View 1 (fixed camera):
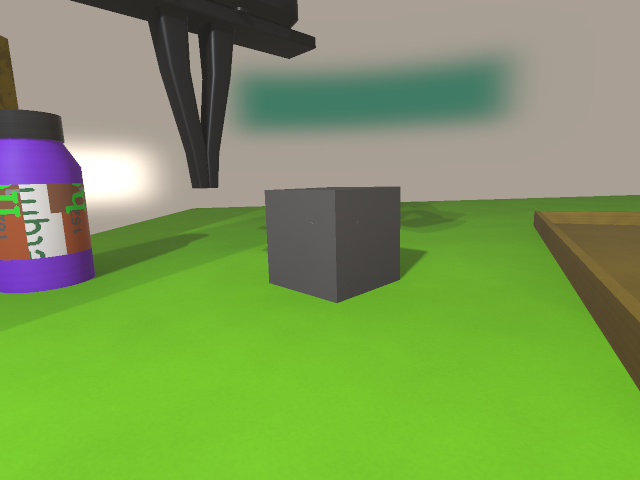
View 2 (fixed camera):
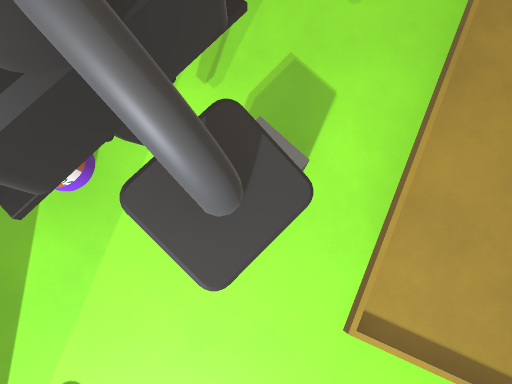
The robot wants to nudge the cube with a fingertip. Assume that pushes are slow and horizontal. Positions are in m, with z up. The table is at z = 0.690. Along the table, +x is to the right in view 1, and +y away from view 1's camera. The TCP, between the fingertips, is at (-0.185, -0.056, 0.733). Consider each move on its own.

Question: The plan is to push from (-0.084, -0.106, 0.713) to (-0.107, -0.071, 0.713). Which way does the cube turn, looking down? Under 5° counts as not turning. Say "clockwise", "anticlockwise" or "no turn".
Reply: anticlockwise

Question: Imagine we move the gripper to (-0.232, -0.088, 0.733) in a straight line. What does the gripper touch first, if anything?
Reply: Nothing

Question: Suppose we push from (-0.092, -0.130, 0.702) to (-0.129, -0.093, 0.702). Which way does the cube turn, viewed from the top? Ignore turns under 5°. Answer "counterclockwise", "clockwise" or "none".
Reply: clockwise

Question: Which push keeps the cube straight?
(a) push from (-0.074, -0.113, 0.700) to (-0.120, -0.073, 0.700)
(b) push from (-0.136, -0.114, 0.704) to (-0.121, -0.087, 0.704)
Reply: (a)

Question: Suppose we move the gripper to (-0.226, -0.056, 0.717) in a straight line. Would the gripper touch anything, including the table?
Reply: No

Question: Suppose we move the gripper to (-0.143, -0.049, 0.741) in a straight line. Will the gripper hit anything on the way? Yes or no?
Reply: No
